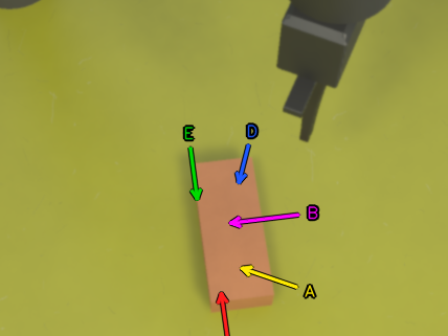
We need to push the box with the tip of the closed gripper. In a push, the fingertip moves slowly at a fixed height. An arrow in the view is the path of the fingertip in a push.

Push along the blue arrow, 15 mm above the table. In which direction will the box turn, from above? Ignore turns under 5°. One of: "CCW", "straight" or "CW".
straight

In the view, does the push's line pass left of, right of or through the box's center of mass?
Through it

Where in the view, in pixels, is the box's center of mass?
[231, 233]
